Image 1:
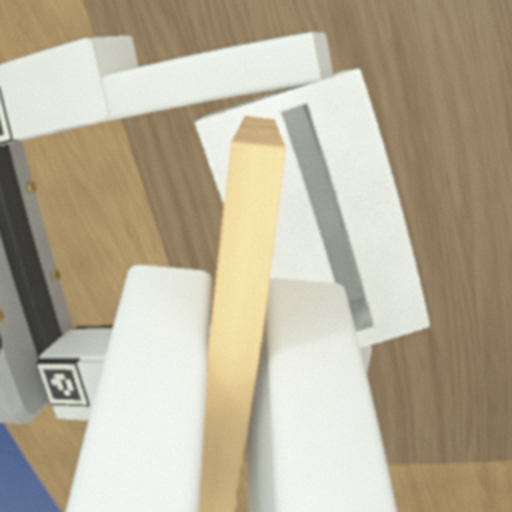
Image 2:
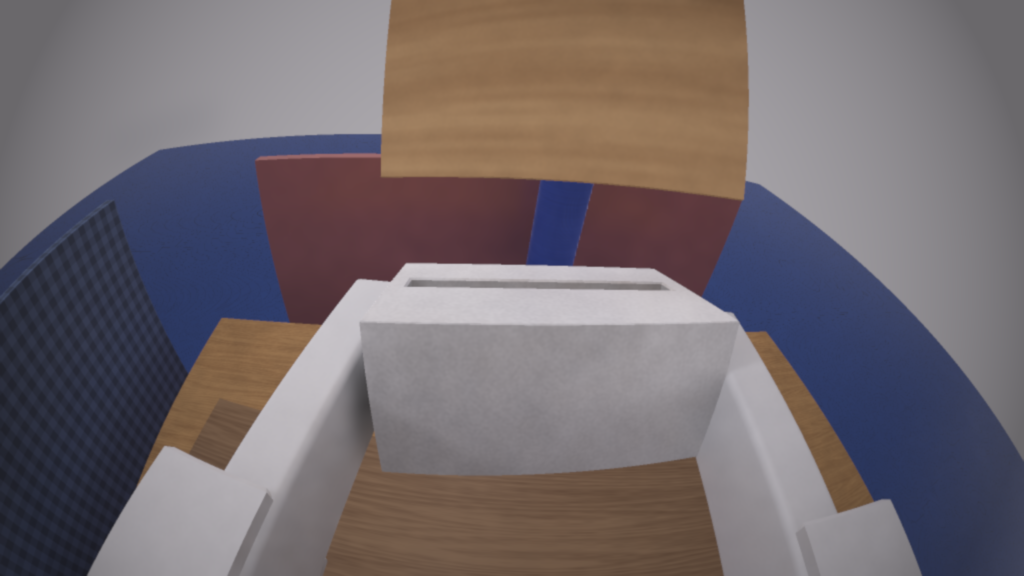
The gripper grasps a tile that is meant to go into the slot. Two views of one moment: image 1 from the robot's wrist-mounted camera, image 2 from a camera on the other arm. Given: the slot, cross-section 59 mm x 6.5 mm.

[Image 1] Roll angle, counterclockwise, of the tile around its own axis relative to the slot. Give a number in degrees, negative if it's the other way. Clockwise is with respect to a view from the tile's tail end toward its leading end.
-25
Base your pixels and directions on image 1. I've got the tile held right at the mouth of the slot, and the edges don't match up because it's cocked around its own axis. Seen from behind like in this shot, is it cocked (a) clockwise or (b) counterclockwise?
a
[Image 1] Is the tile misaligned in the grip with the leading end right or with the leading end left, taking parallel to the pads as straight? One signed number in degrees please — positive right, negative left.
4
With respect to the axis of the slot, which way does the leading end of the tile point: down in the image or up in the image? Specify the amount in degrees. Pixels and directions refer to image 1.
0°
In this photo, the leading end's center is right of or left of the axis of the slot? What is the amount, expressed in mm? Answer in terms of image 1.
Left, 20.6 mm
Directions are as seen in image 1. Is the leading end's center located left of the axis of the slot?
Yes
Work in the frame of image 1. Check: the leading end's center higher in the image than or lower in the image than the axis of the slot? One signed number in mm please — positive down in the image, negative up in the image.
2.5
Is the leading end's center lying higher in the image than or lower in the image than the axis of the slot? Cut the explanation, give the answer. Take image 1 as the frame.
Lower
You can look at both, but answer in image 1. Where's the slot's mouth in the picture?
(331, 224)
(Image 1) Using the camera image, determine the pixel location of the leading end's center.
(243, 256)
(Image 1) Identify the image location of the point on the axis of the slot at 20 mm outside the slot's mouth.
(341, 245)
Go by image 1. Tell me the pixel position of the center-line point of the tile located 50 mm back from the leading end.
(232, 361)
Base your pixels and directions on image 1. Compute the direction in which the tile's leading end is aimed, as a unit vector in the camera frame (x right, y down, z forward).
[0.10, -0.29, 0.95]
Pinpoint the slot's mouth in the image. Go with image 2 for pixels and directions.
(545, 284)
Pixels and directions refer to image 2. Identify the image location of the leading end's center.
(545, 180)
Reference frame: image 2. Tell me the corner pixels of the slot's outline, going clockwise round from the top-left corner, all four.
(411, 277), (661, 282), (673, 290), (406, 286)
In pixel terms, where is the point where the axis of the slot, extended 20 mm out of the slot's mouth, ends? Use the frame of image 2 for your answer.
(550, 191)
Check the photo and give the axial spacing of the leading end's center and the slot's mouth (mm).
22.3 mm
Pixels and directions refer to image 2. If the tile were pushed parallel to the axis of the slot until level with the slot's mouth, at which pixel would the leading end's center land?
(537, 317)
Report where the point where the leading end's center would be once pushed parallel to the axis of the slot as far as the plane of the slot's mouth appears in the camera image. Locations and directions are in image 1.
(246, 231)
